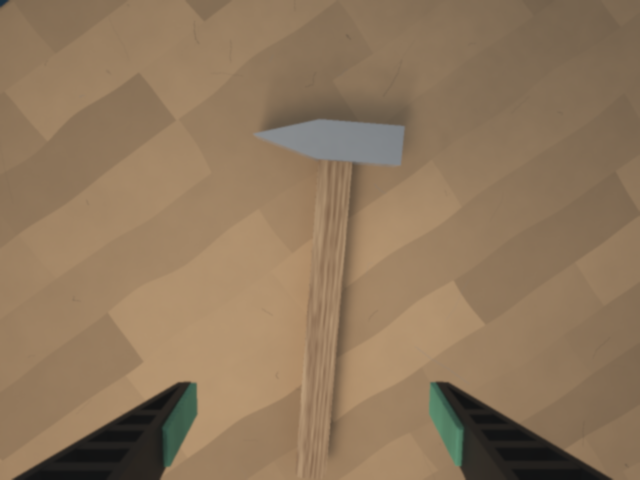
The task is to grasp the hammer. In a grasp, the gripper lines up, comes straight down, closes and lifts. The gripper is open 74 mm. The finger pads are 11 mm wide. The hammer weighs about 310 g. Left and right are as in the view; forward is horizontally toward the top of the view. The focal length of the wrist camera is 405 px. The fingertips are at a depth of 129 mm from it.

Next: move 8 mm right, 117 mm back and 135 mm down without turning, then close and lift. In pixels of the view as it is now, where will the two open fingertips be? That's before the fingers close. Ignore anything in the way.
[272, 457] and [380, 457]

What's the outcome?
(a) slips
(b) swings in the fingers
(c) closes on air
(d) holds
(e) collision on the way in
b

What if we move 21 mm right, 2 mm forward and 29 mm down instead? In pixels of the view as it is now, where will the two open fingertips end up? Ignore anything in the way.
[271, 353] and [461, 353]

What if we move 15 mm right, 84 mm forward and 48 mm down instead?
[260, 145] and [439, 146]
